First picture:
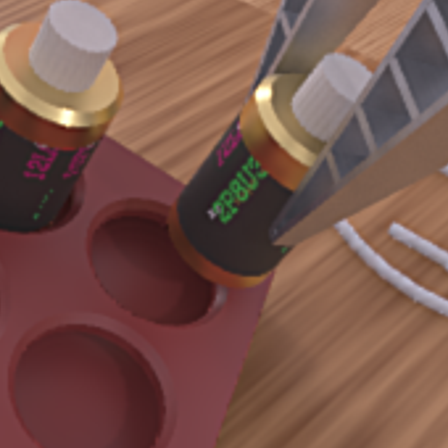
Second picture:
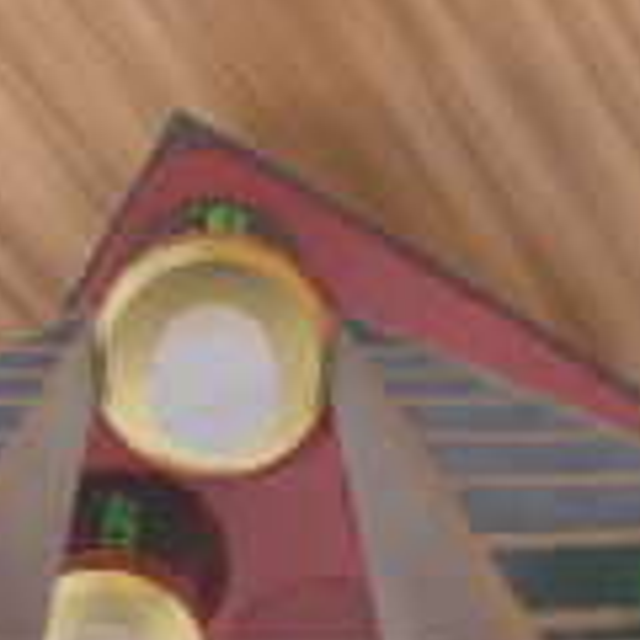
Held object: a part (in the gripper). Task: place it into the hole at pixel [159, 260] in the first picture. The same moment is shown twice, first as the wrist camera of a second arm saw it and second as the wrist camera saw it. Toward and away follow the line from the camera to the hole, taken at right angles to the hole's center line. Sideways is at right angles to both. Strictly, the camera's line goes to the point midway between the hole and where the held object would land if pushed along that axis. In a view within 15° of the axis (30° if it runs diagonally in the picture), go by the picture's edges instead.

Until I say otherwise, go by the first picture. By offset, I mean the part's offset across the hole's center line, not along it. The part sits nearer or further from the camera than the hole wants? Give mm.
Further, 13.7 mm.
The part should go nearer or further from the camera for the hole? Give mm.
Nearer, 13.7 mm.
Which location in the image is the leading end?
(217, 242)
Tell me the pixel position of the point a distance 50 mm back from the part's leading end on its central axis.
(326, 111)
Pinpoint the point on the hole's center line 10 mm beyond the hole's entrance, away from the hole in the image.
(177, 237)
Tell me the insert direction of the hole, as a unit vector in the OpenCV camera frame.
[-0.46, 0.57, 0.68]
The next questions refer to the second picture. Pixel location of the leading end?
(213, 284)
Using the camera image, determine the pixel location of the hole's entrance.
(243, 368)
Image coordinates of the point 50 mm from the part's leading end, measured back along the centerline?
(212, 370)
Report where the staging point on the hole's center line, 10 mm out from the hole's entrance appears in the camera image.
(245, 385)
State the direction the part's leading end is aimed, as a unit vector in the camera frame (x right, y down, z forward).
[0.00, -0.23, 0.97]
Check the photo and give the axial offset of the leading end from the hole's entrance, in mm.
4.4 mm
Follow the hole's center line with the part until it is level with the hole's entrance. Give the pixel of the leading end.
(213, 278)
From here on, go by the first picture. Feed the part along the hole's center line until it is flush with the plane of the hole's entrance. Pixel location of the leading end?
(209, 252)
